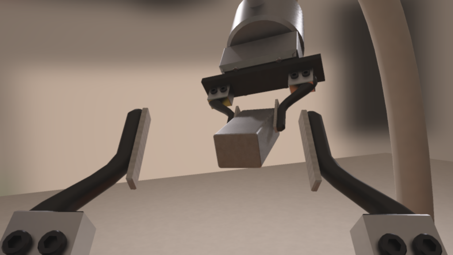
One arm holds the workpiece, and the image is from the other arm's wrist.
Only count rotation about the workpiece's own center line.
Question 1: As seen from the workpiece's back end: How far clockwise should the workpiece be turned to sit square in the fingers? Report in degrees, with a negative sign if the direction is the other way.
5
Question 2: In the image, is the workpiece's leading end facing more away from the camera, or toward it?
Toward
